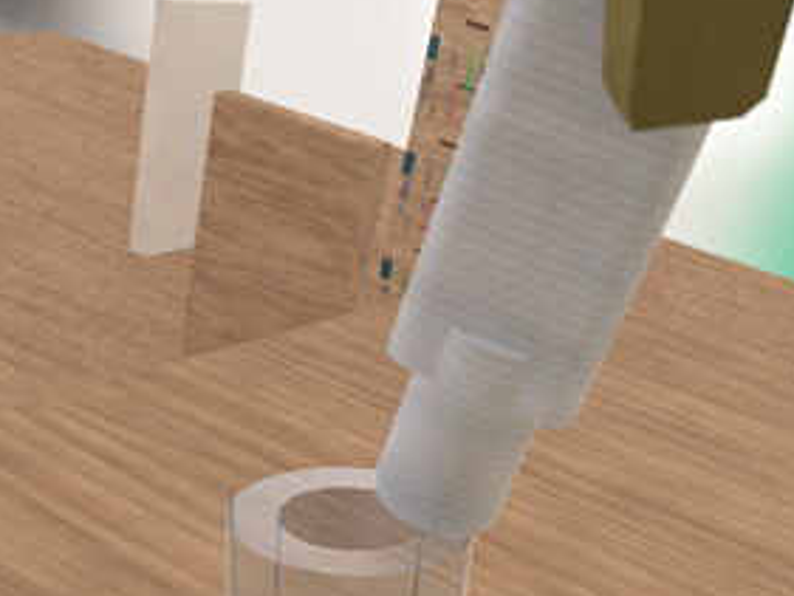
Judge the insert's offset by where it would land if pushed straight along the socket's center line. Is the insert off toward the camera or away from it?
away
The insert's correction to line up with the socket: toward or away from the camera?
Toward
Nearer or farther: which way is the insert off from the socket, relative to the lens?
Farther
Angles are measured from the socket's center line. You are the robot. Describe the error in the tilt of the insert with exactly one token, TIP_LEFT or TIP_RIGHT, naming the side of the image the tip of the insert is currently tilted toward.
TIP_LEFT
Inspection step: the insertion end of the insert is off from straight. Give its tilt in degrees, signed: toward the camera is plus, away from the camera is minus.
-9°
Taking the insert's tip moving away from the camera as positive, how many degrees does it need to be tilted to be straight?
-9°
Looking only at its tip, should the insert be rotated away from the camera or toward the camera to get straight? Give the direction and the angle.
Toward the camera, 9°
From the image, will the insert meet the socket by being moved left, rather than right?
Yes
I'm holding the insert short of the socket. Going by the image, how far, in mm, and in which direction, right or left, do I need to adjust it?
4.4 mm, left
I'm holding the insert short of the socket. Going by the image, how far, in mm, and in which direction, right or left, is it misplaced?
4.4 mm, right
